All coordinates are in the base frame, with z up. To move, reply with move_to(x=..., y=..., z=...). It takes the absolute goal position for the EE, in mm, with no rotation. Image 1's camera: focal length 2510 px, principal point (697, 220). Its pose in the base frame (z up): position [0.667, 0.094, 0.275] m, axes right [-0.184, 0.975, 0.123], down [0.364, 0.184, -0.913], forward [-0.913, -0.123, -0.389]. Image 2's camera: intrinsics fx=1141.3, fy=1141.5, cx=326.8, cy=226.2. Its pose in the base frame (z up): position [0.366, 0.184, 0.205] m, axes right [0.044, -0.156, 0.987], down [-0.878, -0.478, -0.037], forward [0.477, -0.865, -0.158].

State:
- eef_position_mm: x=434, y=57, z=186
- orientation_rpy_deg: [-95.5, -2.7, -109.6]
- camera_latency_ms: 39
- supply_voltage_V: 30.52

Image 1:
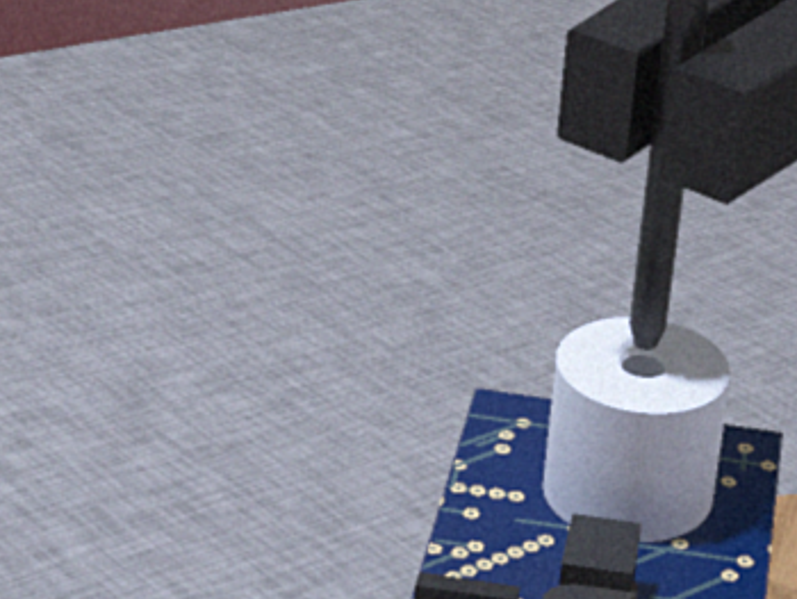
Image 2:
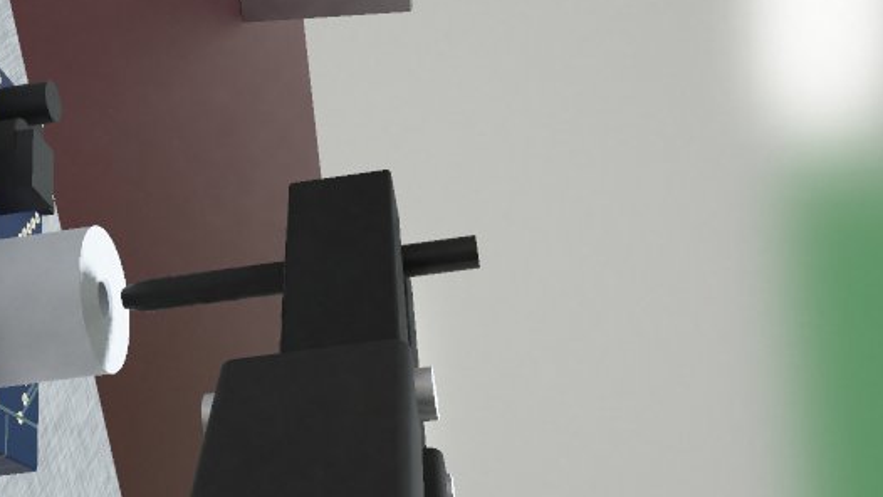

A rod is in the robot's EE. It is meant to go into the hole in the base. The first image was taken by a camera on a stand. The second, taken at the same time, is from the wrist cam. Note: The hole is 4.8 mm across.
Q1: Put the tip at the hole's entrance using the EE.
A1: move_to(x=434, y=57, z=184)
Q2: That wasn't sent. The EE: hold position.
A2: move_to(x=434, y=57, z=186)
